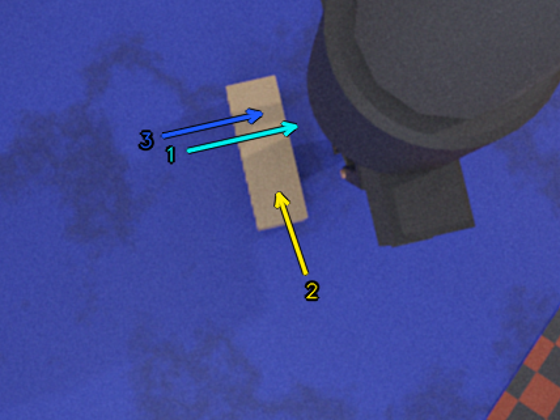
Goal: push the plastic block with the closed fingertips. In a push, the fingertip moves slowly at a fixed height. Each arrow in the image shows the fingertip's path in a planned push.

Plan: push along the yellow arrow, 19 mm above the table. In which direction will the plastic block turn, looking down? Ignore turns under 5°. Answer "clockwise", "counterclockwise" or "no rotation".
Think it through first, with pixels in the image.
The push goes from [305, 273] to [278, 194].
In the image, it goes mostly up.
The center of mass is at [266, 156].
The push's line passes through the center of mass.
Pushing up, through the center of mass, slides it with almost no turn.
Answer: no rotation
